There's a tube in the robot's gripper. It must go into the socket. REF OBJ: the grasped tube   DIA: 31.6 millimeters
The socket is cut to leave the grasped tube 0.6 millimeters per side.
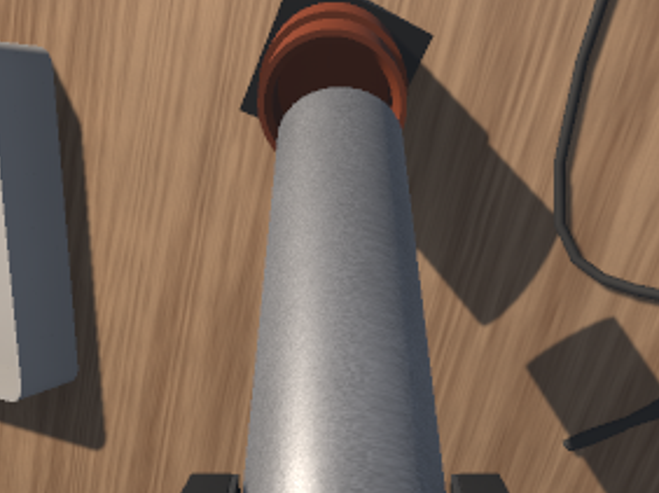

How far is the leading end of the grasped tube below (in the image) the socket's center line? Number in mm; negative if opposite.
5.4
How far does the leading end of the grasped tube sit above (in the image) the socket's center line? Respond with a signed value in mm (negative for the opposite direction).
-5.4
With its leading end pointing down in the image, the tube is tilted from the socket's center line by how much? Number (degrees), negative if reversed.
-18
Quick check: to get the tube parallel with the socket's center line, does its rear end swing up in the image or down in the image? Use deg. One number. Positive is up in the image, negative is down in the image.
18
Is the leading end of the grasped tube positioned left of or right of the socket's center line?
Right
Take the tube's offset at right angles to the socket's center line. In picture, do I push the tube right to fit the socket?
No
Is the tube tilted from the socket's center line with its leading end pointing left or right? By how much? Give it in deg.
Left, 1°
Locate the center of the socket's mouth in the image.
(332, 107)
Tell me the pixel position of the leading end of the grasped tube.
(340, 143)
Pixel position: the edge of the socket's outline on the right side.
(393, 107)
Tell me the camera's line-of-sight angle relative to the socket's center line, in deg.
13°
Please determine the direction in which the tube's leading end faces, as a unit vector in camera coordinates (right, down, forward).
[-0.01, -0.70, 0.71]
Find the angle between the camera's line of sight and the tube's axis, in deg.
34°
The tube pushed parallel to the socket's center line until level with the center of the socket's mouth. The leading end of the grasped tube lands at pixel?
(340, 127)
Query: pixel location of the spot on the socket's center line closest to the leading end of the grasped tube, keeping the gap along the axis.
(331, 121)
